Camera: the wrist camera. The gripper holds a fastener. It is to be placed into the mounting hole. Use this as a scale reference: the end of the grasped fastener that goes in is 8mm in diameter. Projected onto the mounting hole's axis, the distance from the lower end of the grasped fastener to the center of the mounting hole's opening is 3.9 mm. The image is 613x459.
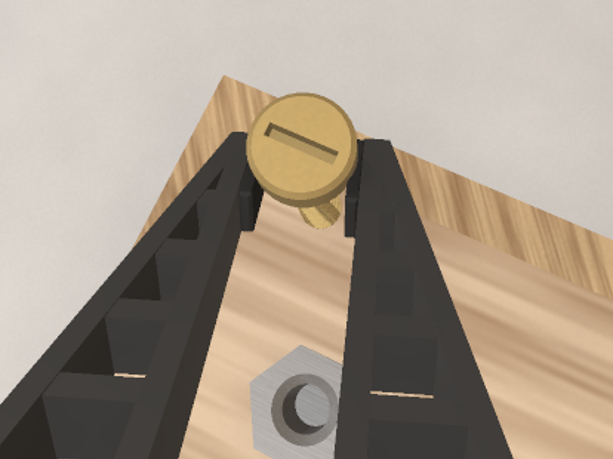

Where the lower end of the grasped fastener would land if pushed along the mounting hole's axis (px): (322, 212)

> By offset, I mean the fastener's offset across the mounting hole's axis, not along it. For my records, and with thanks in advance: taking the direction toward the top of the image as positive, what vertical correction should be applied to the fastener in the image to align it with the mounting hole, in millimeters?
-35.7 mm

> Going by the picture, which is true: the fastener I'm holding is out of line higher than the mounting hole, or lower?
higher
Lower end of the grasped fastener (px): (320, 208)
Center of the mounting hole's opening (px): (305, 409)
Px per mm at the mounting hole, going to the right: 5.5
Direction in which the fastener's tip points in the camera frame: [0.04, 0.32, 0.95]
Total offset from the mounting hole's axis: 35.8 mm
